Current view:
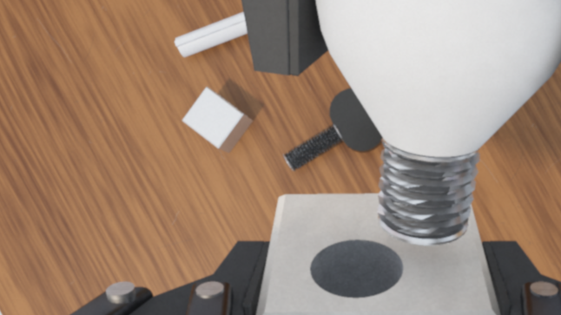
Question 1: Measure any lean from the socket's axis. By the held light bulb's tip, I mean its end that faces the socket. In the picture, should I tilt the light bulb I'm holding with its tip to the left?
No
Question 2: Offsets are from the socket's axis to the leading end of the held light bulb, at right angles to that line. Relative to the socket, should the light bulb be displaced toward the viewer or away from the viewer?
Toward the viewer
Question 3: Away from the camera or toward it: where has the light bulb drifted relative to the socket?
Away from it
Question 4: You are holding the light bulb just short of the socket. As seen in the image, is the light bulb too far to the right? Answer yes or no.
Yes
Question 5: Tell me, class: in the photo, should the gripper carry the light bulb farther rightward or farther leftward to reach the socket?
It should carry it farther leftward.
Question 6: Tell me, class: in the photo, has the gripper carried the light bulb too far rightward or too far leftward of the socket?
It has carried it too far rightward.
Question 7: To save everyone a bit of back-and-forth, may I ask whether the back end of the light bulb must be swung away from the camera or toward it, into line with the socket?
Toward
